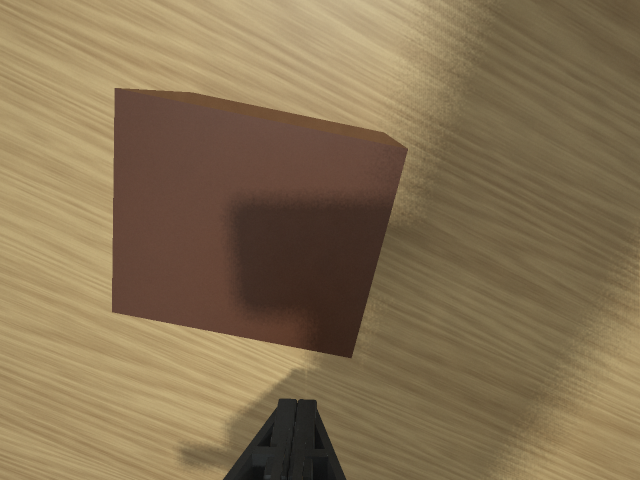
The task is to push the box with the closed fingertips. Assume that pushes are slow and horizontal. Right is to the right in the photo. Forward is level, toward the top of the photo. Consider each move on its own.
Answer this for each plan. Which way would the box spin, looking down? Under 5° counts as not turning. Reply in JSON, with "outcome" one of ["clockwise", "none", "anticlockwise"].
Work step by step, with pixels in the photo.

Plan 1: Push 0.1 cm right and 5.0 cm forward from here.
Center of mass: [263, 211]
Path: [298, 419] to [296, 274]
Looking along the push, its line passes 1.0 cm right of the center of mass.
Pushing on the right turns it counterclockwise.
Answer: {"outcome": "anticlockwise"}

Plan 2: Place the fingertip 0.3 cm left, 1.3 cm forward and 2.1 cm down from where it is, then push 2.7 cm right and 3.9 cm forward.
Center of mass: [263, 211]
Path: [293, 344] to [375, 243]
Looking along the push, its line passes 3.5 cm right of the center of mass.
Pushing on the right turns it counterclockwise.
Answer: {"outcome": "anticlockwise"}

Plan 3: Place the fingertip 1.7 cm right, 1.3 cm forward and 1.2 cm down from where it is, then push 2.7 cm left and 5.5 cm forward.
Center of mass: [263, 211]
Path: [350, 362] to [262, 198]
Looking along the push, its line passes 0.1 cm right of the center of mass.
The fingertip meets that side 37° from head-on, so it slides along it, and the force ends up right of the center of mass.
That turns it counterclockwise.
Answer: {"outcome": "anticlockwise"}

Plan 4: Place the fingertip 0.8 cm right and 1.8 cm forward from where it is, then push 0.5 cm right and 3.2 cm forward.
Center of mass: [263, 211]
Path: [322, 371] to [340, 275]
Looking along the push, its line passes 2.4 cm right of the center of mass.
Pushing on the right turns it counterclockwise.
Answer: {"outcome": "anticlockwise"}

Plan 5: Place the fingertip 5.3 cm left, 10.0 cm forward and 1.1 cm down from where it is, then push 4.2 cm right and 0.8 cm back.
Center of mass: [263, 211]
Path: [90, 77] to [254, 111]
Looking along the push, its line passes 2.6 cm left of the center of mass.
Pushing on the left turns it clockwise.
Answer: {"outcome": "clockwise"}
